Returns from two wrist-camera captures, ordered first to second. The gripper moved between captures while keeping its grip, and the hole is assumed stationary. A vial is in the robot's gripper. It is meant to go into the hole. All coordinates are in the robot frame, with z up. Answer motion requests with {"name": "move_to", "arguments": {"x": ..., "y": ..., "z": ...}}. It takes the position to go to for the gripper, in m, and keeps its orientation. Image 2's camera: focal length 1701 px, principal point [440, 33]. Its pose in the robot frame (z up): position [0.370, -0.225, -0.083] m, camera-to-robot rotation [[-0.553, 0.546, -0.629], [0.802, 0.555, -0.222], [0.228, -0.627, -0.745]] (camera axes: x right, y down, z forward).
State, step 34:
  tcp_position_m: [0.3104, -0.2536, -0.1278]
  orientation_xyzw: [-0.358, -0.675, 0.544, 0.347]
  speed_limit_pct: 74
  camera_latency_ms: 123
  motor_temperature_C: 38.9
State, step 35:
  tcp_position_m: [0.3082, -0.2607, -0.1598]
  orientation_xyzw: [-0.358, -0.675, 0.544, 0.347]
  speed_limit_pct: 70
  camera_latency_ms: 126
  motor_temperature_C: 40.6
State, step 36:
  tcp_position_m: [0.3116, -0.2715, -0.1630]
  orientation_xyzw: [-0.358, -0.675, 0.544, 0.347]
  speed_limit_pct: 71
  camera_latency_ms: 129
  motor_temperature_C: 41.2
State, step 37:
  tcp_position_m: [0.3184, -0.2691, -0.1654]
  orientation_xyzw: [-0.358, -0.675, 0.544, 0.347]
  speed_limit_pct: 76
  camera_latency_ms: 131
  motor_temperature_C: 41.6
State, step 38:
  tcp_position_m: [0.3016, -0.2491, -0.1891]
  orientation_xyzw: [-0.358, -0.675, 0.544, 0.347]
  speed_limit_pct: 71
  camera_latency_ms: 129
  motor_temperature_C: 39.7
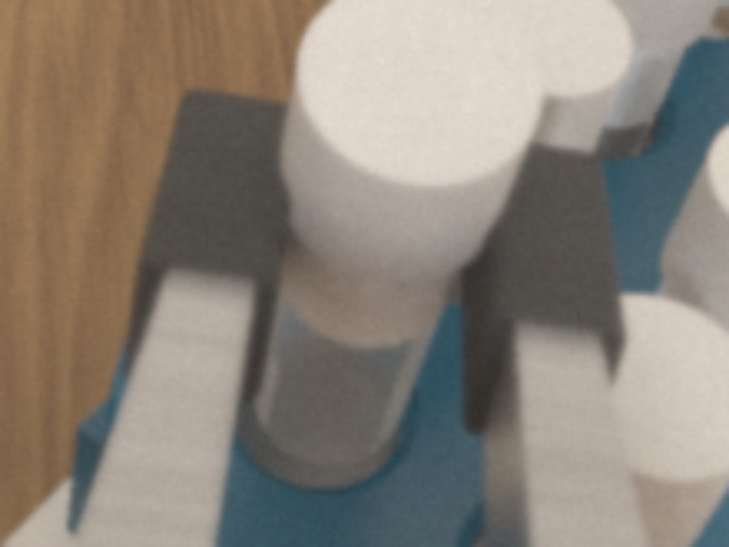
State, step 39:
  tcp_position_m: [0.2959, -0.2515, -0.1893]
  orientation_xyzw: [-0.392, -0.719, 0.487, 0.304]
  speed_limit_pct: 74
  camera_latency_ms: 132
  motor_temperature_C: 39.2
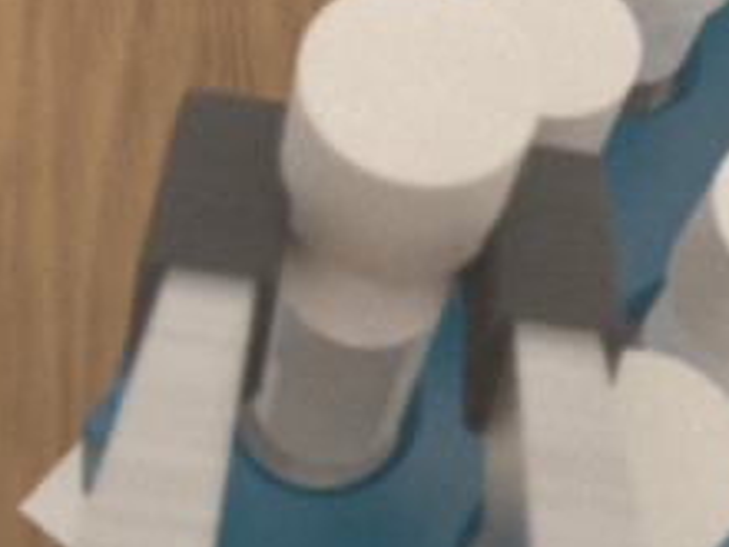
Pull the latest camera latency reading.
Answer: 132 ms
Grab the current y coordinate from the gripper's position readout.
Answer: -0.2515 m
